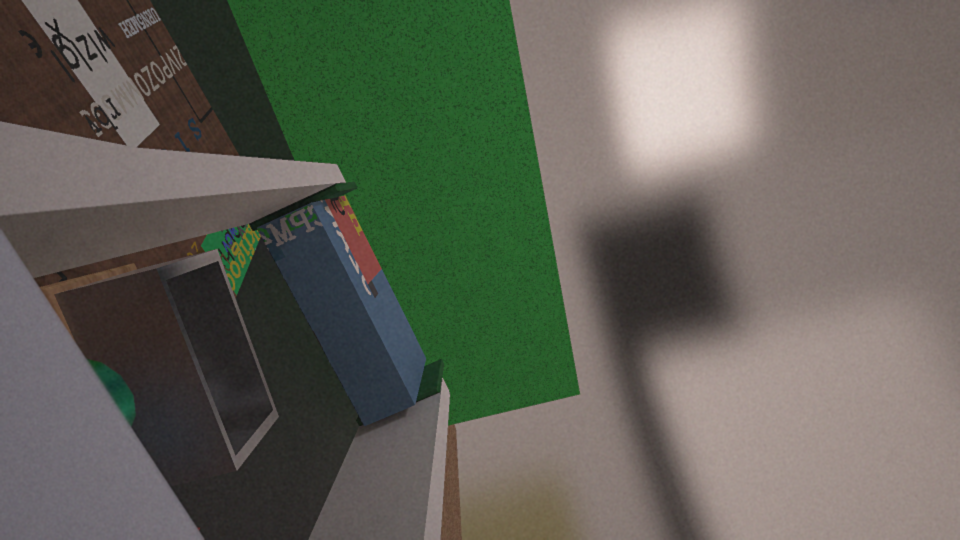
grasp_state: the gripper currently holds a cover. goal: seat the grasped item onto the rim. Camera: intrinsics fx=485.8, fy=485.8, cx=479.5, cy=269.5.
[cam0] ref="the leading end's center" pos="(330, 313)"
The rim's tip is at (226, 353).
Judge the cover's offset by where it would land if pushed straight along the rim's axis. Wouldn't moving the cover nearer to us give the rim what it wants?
Yes
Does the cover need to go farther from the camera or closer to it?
Closer to the camera, by 12.7 mm.
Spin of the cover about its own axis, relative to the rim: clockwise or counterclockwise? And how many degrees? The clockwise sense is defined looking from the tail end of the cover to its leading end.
0 deg
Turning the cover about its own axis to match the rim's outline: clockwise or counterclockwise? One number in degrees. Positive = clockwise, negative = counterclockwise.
0
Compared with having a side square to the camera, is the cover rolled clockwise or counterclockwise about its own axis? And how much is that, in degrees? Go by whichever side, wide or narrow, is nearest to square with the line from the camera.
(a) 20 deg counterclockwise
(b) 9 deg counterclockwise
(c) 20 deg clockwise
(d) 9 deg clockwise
b
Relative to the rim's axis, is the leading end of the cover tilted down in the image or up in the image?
down
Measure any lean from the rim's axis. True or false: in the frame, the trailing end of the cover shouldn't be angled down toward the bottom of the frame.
False
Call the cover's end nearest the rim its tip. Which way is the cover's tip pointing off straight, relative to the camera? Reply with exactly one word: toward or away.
away
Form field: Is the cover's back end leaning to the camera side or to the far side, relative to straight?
The back end leans 2° to the camera side.
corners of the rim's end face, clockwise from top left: (156, 268), (217, 248), (278, 416), (236, 470)
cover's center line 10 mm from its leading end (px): (363, 298)
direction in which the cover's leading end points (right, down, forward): [-0.91, 0.40, 0.07]
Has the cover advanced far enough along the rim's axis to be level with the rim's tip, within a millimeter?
no
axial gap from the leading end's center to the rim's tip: 23.1 mm
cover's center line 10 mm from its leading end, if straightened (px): (365, 304)
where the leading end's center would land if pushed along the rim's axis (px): (249, 333)
